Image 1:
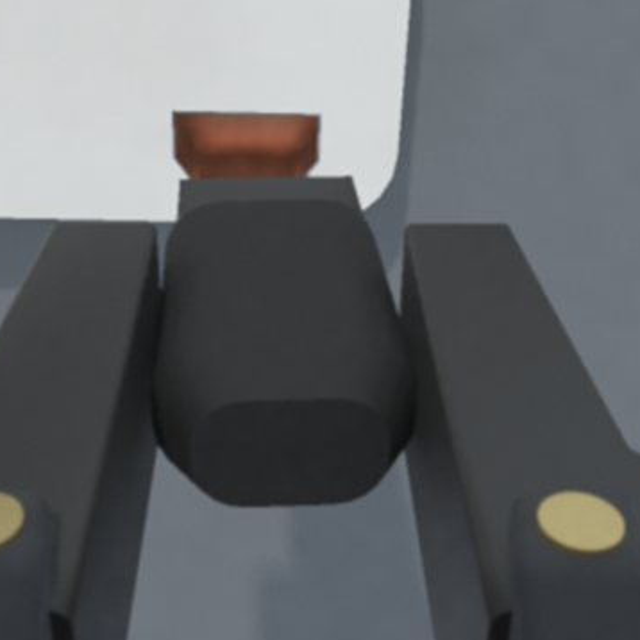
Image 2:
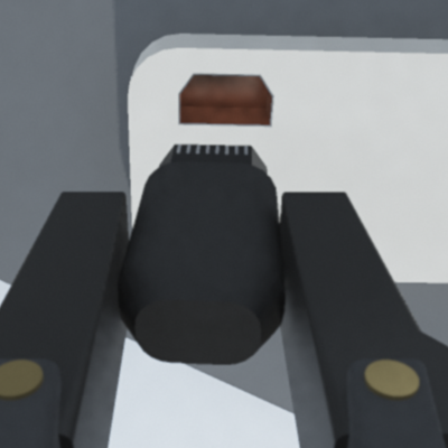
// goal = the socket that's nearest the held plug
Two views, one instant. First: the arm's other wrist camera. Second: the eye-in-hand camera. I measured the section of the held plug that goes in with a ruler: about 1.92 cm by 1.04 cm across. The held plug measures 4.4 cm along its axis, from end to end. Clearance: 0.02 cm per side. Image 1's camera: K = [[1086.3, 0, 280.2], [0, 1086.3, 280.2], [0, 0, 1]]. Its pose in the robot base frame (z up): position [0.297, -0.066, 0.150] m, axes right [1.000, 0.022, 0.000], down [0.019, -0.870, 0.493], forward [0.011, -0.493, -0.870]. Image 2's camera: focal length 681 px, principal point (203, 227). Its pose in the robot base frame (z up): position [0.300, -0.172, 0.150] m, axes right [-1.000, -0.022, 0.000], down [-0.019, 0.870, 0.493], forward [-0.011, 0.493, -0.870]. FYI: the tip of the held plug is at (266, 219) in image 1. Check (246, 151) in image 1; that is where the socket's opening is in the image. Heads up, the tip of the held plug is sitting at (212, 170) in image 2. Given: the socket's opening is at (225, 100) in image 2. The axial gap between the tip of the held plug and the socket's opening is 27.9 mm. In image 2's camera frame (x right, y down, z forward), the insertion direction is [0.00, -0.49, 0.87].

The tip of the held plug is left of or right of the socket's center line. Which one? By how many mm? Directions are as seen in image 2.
left, 3.3 mm
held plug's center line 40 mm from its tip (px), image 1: (287, 422)
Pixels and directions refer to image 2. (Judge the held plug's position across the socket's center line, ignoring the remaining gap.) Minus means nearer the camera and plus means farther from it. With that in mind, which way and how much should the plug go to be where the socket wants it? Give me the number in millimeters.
-3.2 mm
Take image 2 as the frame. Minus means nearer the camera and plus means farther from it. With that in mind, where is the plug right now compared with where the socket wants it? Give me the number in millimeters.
+3.2 mm
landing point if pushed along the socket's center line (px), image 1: (268, 127)
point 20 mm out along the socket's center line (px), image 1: (242, 215)
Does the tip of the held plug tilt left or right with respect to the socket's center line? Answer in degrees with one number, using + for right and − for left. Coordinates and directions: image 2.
3
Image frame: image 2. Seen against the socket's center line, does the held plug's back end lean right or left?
left
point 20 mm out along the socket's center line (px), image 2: (228, 135)
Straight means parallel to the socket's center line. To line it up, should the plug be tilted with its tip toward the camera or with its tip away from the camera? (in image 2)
Tilt it 2° with its tip away from the camera.
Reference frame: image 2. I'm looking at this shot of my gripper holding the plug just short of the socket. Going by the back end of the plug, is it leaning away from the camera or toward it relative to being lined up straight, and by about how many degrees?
Away from the camera, 2°
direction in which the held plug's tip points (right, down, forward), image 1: [-0.05, -0.46, 0.89]
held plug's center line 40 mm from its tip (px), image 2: (199, 311)
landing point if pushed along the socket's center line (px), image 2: (211, 115)
